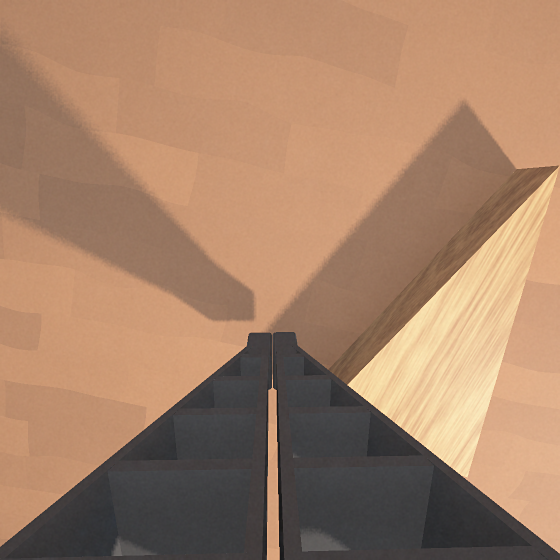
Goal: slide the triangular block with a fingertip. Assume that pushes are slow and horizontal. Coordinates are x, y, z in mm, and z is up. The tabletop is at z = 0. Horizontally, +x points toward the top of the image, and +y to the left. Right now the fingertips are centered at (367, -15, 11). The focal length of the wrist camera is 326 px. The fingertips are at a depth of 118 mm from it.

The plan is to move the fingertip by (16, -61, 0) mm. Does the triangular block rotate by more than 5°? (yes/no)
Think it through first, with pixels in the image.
The push goes from (272, 347) to (446, 304).
In the image, it goes mostly right.
The center of mass is at (426, 358). Projected to the push's height, it's at (429, 361).
The push's line passes above the center of mass.
Pushing right, above the center of mass, turns it clockwise.
Answer: yes

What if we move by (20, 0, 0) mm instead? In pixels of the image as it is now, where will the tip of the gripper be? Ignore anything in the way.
(271, 295)

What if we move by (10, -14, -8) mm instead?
(308, 313)

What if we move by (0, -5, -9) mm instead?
(284, 336)
